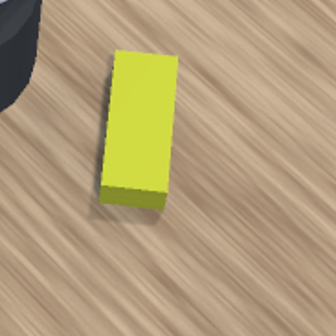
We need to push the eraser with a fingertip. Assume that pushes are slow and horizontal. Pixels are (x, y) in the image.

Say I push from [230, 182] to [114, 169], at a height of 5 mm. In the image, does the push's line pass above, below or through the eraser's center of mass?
Below it

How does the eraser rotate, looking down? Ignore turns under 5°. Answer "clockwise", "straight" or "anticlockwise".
clockwise
